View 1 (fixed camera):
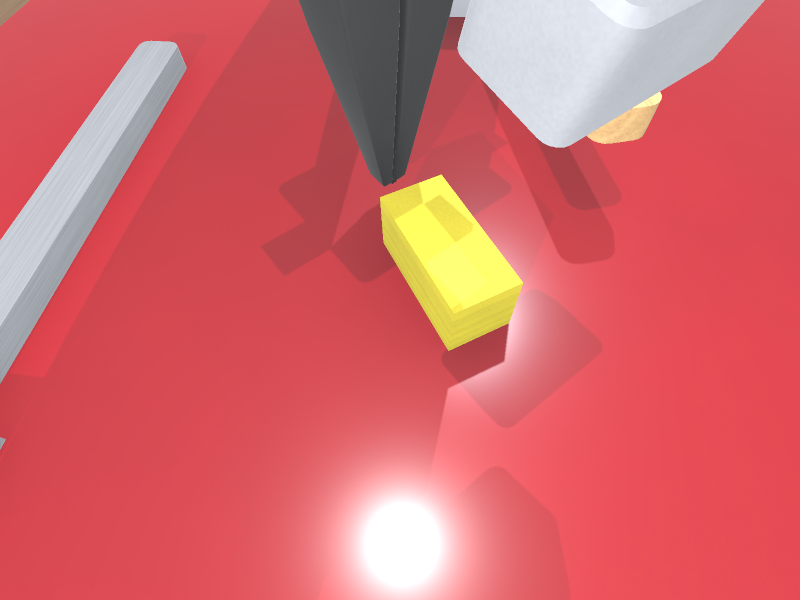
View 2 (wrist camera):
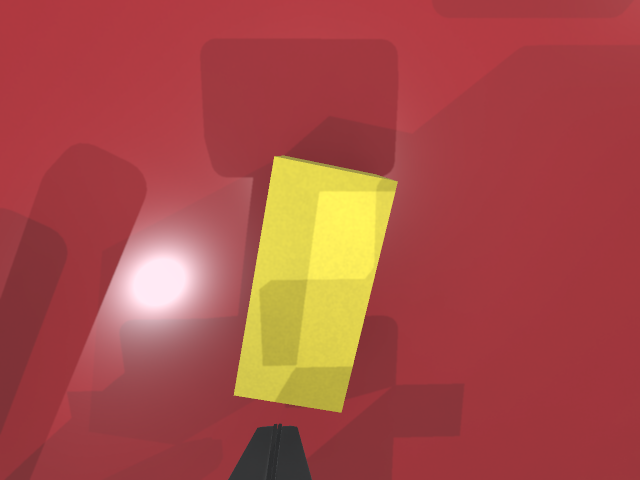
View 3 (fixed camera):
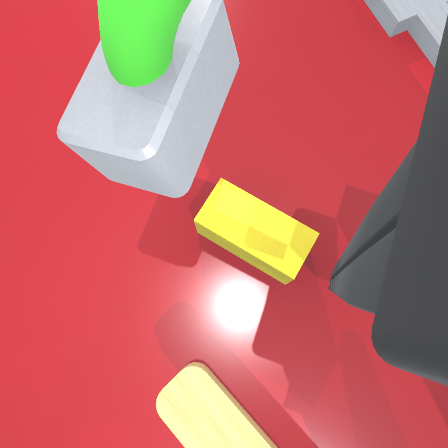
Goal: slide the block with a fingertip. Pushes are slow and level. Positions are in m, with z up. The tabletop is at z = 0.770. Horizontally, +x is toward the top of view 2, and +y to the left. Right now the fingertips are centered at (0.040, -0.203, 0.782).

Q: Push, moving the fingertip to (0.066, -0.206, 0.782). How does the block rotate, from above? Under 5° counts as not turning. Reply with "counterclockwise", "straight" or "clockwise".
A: straight

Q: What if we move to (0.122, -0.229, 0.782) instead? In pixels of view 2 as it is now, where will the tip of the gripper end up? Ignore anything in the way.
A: (383, 125)
